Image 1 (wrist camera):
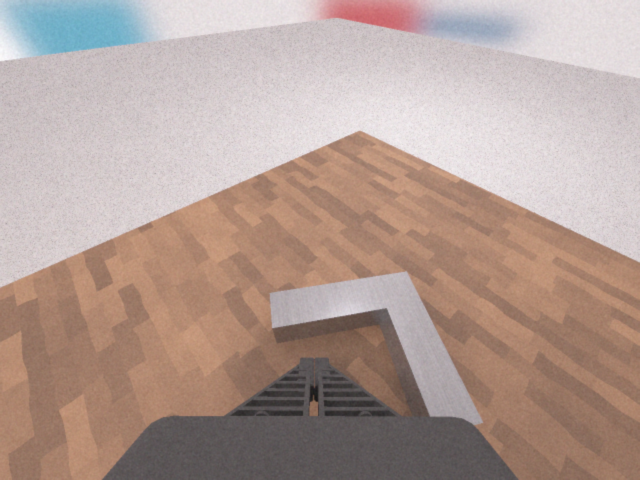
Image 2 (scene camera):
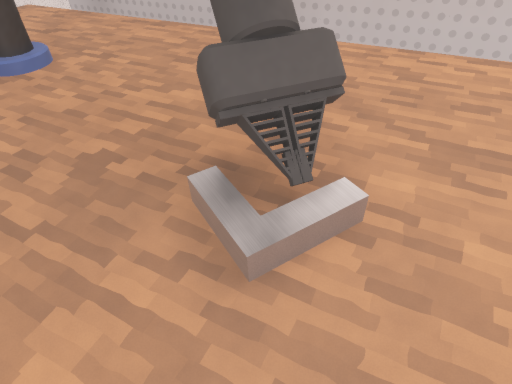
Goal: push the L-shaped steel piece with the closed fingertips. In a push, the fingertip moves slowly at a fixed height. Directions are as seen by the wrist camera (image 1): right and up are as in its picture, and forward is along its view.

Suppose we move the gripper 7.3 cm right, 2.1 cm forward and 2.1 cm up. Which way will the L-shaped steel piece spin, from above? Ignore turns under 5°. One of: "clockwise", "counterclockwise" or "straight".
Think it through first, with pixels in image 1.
The push goes from (314, 364) to (425, 316).
In image 1, it goes mostly right.
The center of mass is at (372, 327).
The push's line passes below the center of mass.
Pushing right, below the center of mass, turns it counterclockwise.
Answer: counterclockwise
